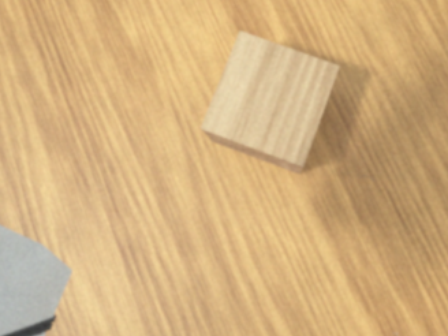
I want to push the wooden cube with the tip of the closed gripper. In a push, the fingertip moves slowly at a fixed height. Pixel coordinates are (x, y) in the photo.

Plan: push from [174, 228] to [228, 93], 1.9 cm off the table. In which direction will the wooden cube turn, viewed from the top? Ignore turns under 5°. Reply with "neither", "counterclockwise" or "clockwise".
clockwise
